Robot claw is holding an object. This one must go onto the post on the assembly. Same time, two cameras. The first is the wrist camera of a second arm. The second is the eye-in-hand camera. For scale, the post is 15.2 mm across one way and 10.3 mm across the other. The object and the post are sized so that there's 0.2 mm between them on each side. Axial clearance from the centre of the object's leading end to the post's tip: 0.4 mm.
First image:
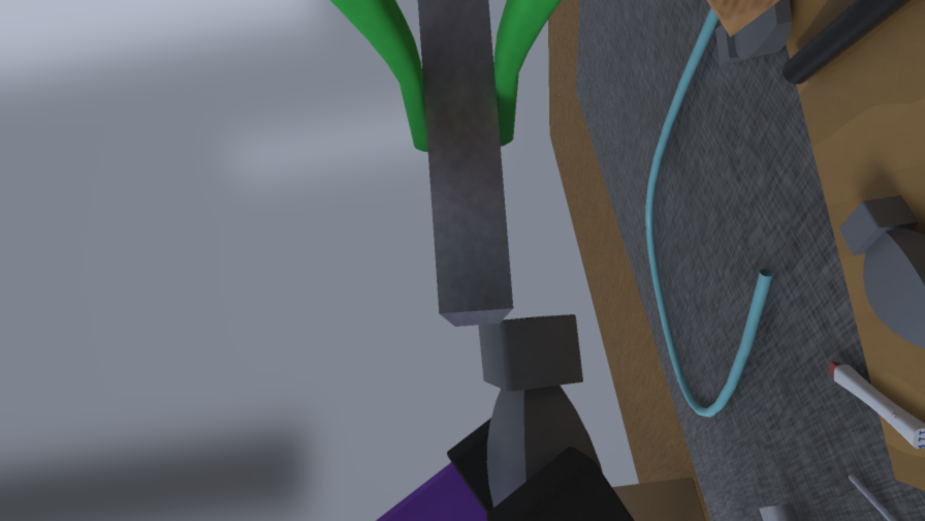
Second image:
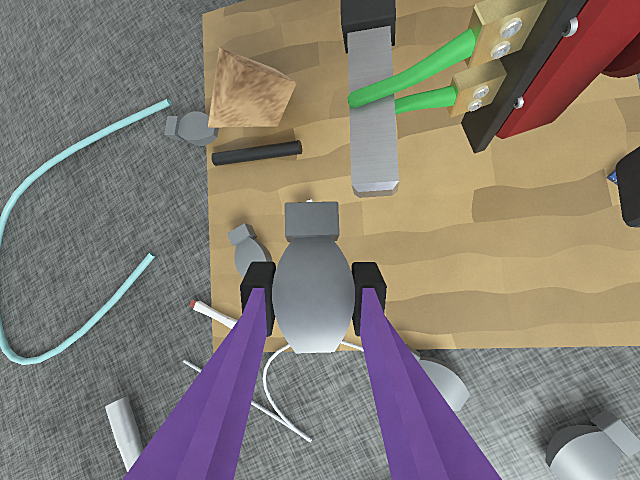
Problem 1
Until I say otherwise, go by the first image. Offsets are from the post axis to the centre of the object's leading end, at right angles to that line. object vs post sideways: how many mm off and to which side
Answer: 7.9 mm, right
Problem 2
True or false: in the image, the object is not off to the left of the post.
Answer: True
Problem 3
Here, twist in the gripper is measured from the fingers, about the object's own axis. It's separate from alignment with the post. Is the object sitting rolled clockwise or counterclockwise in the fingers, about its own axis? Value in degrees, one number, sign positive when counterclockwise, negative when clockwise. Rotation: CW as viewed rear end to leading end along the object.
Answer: 0
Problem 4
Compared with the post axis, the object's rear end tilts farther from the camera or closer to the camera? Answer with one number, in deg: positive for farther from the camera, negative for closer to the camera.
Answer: -1
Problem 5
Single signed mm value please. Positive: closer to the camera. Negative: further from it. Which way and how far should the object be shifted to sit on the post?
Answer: 24.6
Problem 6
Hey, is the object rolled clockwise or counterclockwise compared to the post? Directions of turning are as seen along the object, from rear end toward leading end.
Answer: clockwise
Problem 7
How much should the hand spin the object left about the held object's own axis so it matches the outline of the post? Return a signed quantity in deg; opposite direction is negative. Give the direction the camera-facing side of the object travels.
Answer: 13
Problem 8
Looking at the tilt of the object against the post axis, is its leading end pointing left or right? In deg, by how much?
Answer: 1° left
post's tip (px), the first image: (477,323)
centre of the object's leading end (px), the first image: (523,318)
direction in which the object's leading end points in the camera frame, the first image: [-0.09, -0.99, 0.10]
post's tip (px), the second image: (375,193)
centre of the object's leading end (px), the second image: (311,207)
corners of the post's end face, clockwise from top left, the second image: (358,192), (392,189), (392,195), (359,197)
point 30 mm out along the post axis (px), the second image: (379,283)
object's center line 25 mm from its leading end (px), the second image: (313,273)
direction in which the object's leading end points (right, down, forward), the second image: [-0.03, -0.99, 0.17]
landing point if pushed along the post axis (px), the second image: (311,206)
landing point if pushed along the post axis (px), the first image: (523,316)
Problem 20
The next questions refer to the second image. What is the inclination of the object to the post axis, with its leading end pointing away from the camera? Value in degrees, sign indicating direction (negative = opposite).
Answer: -1
